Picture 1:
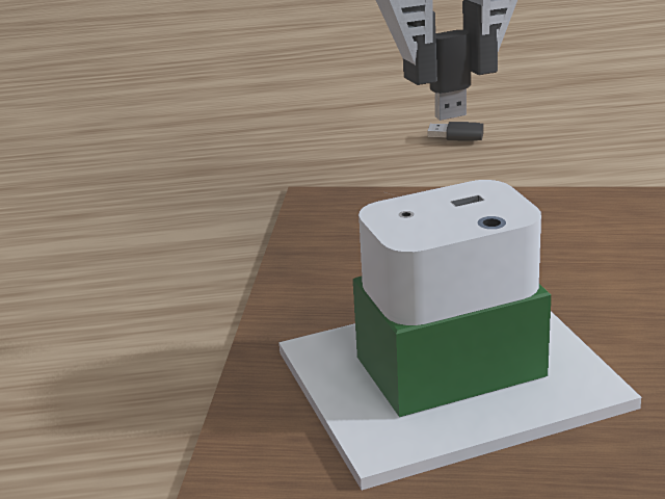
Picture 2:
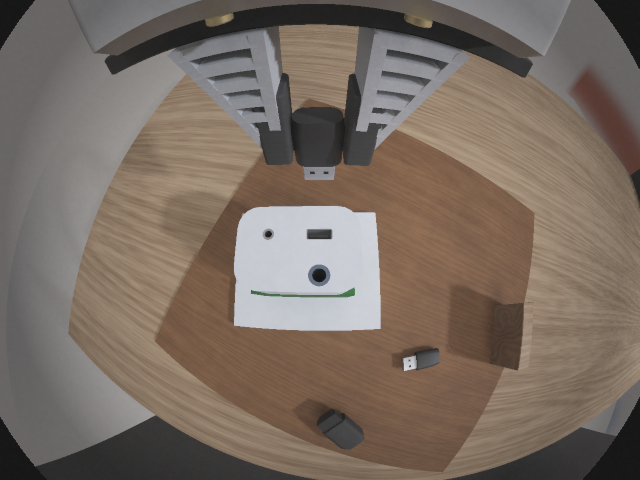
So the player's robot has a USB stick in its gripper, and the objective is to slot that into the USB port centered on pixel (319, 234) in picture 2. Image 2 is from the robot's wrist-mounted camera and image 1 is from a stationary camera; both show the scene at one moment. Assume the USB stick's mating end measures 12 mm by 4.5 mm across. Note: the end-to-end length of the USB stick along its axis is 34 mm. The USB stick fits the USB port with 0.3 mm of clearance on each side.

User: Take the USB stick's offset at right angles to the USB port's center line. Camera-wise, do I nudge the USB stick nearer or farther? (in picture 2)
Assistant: nearer
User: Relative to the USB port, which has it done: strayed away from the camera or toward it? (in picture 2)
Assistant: away
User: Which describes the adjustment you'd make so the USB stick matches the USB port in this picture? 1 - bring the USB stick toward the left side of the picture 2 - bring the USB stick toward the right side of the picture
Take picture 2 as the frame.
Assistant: 1
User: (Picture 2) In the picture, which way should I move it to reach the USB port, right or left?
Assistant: left
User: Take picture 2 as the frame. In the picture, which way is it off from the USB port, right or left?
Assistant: right
